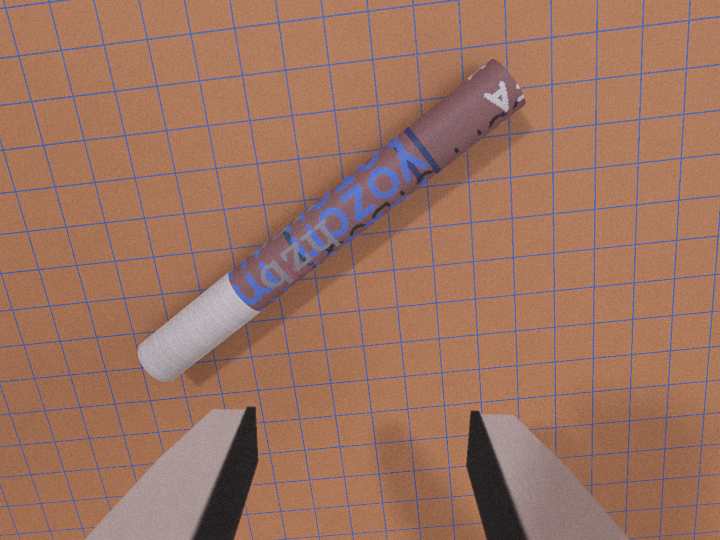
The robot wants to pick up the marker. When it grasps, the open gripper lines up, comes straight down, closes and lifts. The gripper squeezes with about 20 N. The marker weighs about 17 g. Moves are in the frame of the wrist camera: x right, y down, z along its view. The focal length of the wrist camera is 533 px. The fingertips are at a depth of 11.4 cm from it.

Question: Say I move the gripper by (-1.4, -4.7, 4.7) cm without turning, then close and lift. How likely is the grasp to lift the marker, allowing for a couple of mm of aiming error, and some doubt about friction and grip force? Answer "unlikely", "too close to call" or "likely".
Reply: too close to call

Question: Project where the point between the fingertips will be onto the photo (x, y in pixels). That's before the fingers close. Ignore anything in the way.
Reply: (314, 233)

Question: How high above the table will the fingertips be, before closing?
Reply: 1.1 cm

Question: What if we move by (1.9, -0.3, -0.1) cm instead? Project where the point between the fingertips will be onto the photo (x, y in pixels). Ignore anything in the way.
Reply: (451, 424)

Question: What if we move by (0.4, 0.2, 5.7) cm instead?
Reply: (373, 388)
